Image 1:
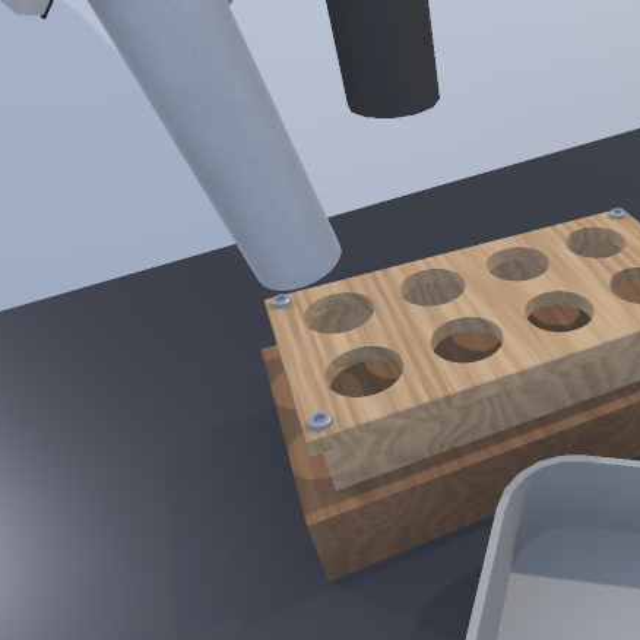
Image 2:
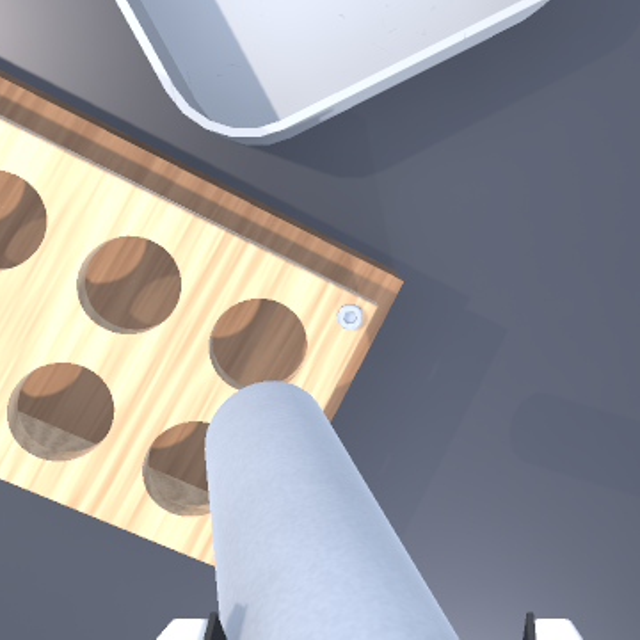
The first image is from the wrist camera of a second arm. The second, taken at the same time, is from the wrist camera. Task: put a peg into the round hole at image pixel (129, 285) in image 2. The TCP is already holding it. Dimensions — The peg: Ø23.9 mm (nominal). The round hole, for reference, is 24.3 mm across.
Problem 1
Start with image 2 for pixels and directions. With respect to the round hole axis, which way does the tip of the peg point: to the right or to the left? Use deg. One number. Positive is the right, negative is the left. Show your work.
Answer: Tip at (267, 439)
50 mm back along its center line: (310, 571)
If it were straight, that would be at (237, 574)
The difference has a component of 73.1 px to the right
At about 7.79 px/mm, that's 73.1 / 7.79 = 9.4 mm
Its rear end leans asin(9.4 / 50) = 11° that way, so its tip points to the left
Final answer: -11
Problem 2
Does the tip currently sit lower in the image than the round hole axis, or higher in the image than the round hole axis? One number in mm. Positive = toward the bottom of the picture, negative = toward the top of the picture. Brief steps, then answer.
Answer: Tip at (267, 439), round hole at (129, 285)
Gap along the axis ≈ 39.2 mm
Pushed straight in, it lands at (279, 385)
Its miss has a component of 105.3 px toward the bottom of the picture
Scale that way ≈ 3.97 px/mm
Offset = 105.3 / 3.97 = 26.5 mm
Final answer: 26.5
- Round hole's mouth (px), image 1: (467, 339)
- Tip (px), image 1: (299, 261)
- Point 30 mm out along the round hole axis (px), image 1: (458, 261)
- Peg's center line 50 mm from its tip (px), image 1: (207, 89)
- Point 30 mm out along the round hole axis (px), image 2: (89, 305)
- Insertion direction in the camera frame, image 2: [-0.17, -0.04, 0.99]
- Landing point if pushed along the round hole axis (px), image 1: (329, 366)
